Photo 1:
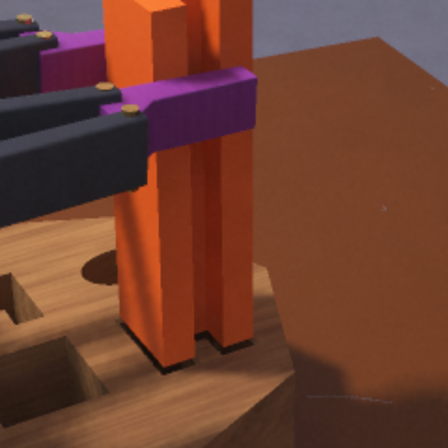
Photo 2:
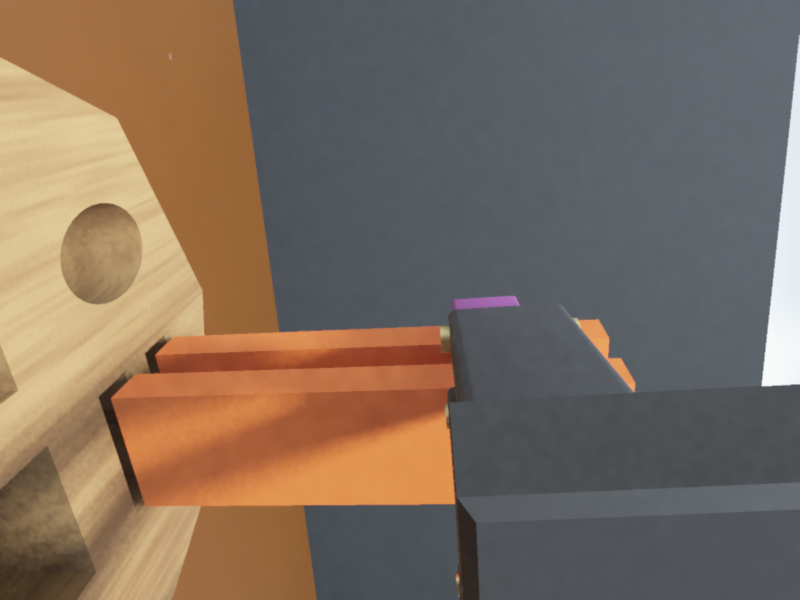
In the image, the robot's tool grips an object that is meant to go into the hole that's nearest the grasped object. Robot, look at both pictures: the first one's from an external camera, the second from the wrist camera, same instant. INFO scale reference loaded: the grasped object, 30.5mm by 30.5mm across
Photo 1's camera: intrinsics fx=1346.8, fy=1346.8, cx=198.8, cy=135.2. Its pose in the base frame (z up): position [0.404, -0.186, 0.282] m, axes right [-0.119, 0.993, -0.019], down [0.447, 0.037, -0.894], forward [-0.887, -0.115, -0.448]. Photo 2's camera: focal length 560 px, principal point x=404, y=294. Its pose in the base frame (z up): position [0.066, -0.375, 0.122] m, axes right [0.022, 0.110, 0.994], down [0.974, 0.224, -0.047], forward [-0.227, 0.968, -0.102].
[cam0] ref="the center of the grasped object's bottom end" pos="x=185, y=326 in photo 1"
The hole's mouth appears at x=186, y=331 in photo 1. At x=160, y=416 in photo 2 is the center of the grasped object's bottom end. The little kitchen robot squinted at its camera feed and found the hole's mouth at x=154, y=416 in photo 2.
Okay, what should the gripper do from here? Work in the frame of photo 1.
It's lined up and straight, so push it straight in.
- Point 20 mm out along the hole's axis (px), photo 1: x=184, y=276
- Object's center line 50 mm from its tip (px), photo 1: x=181, y=184
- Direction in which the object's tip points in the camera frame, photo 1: [0.02, 0.89, 0.45]
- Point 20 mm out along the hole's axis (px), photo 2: x=228, y=414
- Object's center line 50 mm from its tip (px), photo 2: x=352, y=411
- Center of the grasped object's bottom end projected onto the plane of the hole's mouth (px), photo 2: x=153, y=416
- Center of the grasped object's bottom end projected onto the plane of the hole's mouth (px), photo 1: x=185, y=331
